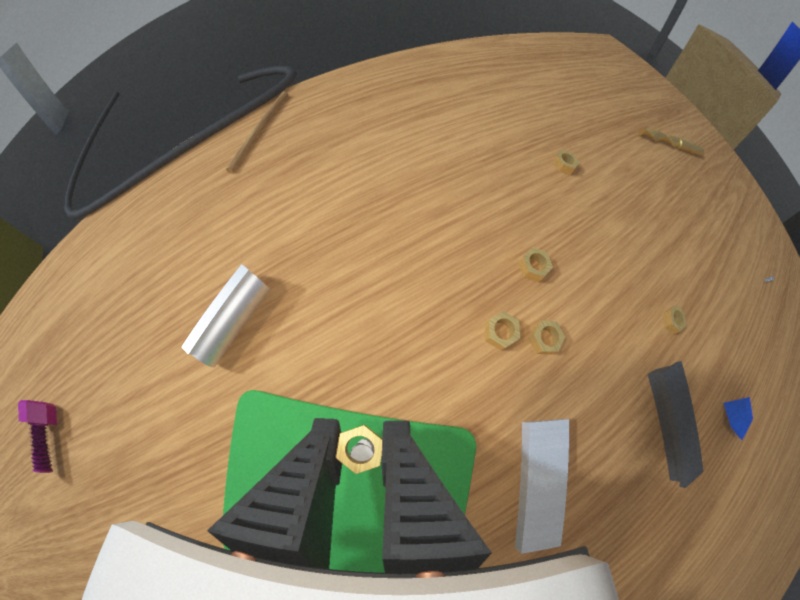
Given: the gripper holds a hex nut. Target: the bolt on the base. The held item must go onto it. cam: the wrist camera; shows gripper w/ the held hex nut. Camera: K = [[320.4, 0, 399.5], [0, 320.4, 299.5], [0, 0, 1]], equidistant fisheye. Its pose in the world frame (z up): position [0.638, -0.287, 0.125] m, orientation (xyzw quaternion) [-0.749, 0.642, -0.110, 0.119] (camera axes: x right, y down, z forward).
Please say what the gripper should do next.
Swing the hex nut's rear end 2° left, pivoting on its leading end. Shift the hex nut 3.0 mm down in the image. Then slide it straight on.
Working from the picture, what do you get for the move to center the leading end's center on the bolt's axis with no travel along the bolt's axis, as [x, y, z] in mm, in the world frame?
[-3.0, -0.5, 0.0]
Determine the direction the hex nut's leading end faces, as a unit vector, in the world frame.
[-0.04, 0.03, -1.00]
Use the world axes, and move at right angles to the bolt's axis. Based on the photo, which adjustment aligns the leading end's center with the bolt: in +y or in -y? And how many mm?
-y, 0.5 mm
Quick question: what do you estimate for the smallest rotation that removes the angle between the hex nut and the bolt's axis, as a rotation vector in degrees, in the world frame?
[-2, -2, 0]
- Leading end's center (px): (361,447)
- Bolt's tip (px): (362,455)
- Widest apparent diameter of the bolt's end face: 24 px
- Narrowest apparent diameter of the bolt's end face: 23 px
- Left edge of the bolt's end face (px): (350,455)
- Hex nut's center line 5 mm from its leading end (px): (360,449)
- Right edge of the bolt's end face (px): (374,456)
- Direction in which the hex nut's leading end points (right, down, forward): [-0.05, 0.35, 0.94]
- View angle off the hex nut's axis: 7°
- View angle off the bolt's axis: 11°
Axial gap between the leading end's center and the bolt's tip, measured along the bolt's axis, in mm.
Unclear when looking along the axis: about 0 to 12 mm. A look from the side would settle it.
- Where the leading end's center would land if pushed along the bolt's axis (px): (362,446)
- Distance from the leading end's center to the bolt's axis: 3.0 mm
